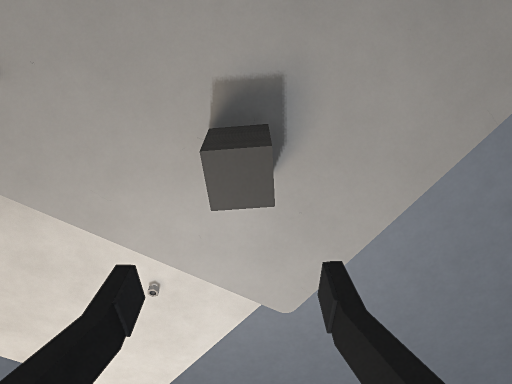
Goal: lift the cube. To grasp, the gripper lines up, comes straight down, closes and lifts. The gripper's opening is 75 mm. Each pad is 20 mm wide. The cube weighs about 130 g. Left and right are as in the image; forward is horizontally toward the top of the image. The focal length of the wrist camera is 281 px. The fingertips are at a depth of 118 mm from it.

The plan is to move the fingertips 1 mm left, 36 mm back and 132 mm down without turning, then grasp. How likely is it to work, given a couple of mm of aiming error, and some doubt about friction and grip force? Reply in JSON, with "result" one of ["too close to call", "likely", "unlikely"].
{"result": "likely"}
